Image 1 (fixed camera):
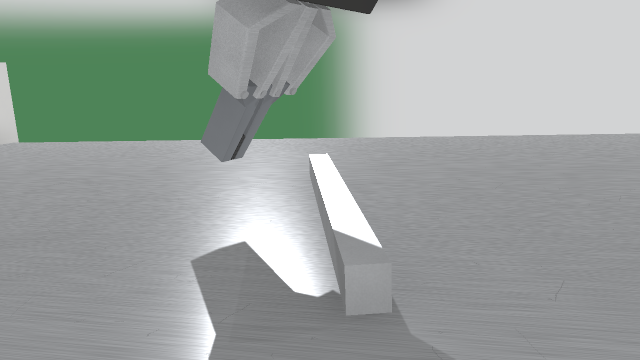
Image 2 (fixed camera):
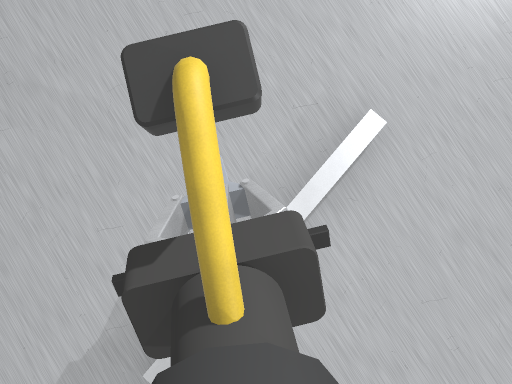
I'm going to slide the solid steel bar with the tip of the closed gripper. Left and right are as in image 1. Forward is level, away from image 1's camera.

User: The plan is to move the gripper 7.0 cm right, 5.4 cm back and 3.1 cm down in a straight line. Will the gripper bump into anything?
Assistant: Yes.
